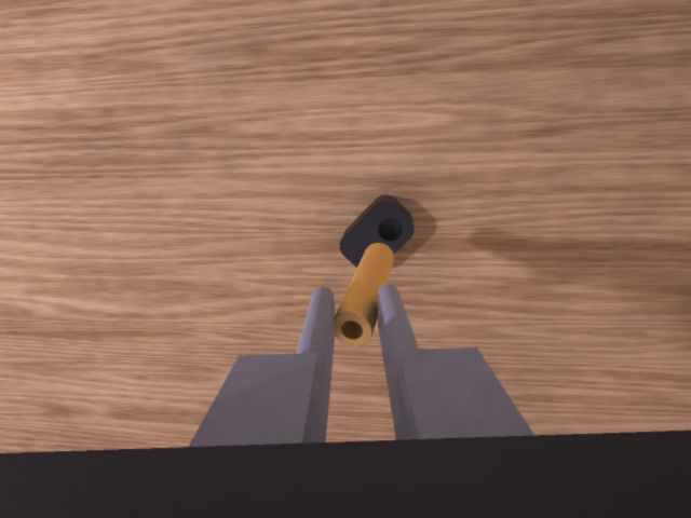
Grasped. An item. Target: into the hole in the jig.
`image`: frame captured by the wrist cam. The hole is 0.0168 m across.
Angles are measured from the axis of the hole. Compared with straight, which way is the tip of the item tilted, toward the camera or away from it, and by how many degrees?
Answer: Toward the camera, 4°
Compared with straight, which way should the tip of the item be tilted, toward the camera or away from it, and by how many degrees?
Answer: Away from the camera, 4°
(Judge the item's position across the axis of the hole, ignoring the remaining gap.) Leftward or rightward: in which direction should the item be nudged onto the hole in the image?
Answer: Rightward
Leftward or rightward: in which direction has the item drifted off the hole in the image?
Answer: Leftward
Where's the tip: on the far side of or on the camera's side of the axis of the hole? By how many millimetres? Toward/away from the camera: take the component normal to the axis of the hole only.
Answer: Camera's side, 3 mm
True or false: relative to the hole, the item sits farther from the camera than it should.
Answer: False
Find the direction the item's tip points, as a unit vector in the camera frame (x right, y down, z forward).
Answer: [0.21, -0.41, 0.89]
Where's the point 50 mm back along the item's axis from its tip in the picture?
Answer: [361, 304]
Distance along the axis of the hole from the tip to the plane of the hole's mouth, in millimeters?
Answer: Can't tell exactly from this far: probably 50 to 78 mm. A closer look would help.
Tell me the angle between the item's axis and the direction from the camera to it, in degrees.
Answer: 26°
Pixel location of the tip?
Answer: [378, 256]
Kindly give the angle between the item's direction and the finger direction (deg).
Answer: 16°
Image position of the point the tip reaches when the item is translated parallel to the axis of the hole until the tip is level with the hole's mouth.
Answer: [382, 224]
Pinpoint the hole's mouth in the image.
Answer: [390, 229]
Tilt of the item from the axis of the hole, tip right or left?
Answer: Right
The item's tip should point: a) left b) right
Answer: a
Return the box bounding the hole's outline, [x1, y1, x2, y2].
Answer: [378, 218, 402, 241]
